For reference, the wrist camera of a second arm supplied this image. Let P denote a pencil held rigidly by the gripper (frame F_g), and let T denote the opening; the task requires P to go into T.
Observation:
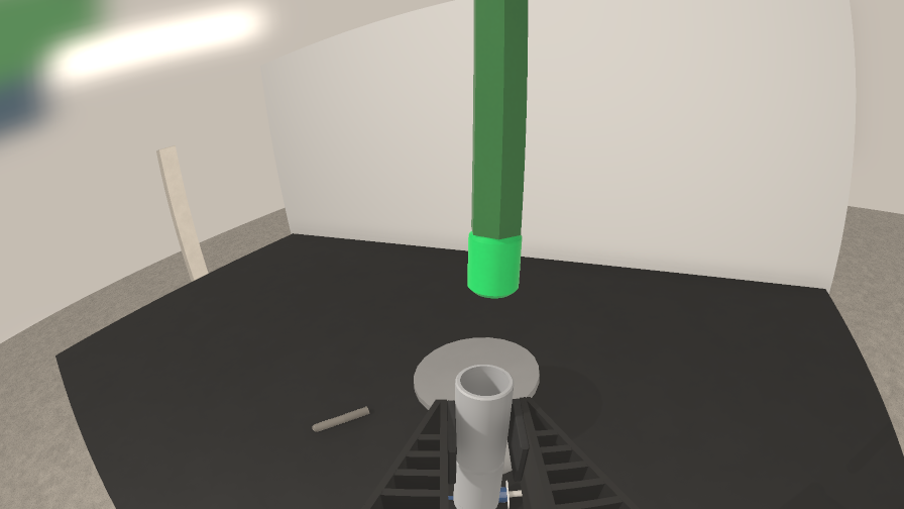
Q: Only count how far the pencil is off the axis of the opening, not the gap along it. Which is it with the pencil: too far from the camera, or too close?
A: Too close to the camera, 4.9 mm.
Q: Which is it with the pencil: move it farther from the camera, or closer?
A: Move it farther from the camera, 4.9 mm.
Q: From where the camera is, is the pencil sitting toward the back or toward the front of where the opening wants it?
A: front
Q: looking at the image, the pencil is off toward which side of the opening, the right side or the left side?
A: the right side
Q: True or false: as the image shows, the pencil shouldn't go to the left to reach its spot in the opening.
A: False
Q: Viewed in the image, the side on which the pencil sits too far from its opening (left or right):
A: Right
